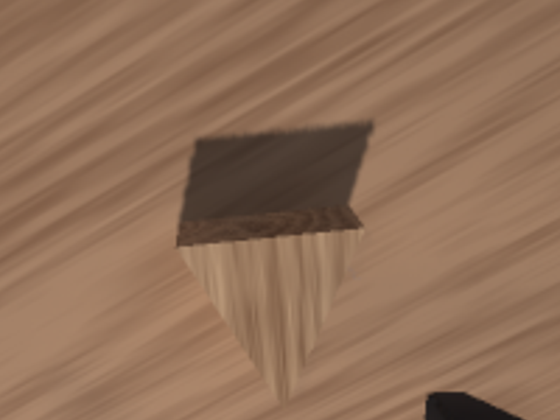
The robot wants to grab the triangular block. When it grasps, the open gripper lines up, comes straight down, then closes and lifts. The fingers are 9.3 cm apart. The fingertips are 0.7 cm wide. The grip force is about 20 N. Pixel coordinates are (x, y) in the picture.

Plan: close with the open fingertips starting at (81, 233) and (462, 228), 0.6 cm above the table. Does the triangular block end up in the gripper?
Yes.
